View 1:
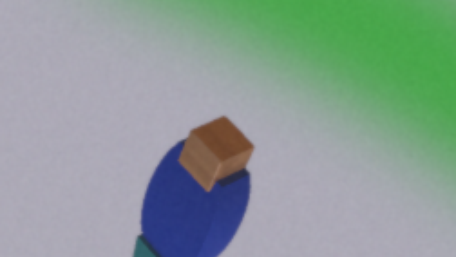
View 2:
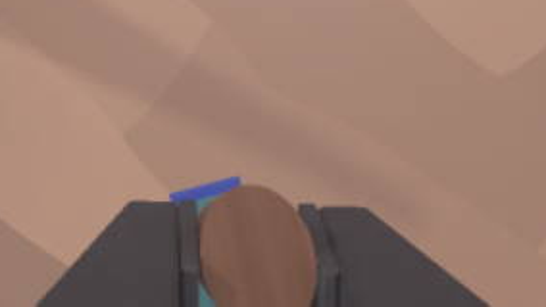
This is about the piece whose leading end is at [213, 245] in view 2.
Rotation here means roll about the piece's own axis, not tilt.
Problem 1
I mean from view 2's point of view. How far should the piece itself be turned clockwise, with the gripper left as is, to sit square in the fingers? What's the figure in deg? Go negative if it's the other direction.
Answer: 16

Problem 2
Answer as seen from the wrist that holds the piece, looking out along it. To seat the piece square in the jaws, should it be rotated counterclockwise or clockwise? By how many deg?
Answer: 16° clockwise

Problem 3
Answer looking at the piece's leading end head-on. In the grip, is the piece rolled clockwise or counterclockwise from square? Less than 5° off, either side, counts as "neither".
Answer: Clockwise
